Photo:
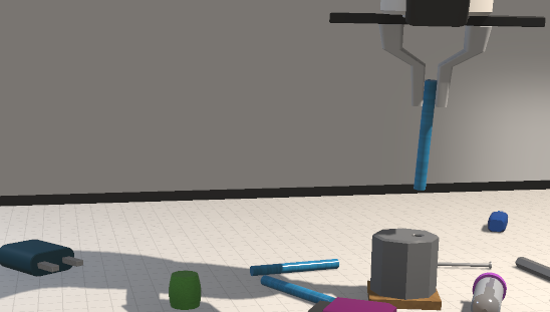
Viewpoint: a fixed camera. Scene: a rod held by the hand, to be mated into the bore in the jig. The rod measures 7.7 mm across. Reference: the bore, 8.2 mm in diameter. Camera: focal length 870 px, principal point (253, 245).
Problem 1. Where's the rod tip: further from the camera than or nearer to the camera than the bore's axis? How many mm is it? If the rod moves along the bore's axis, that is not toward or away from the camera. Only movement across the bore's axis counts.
Can't tell exactly from this view: probably between 15.0 mm nearer and 1.0 mm nearer. I'd look again from closer, or from another side.

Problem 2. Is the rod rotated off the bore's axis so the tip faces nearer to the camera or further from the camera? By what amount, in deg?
further, 7 deg

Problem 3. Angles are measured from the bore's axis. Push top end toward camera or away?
away
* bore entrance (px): (416, 235)
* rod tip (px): (419, 188)
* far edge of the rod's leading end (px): (419, 186)
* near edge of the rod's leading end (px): (419, 190)
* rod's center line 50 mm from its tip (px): (427, 113)
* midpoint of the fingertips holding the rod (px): (428, 104)
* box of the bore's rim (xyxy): [410, 233, 423, 236]
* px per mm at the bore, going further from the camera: 0.3
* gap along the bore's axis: 32.4 mm
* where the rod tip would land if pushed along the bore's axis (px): (417, 236)
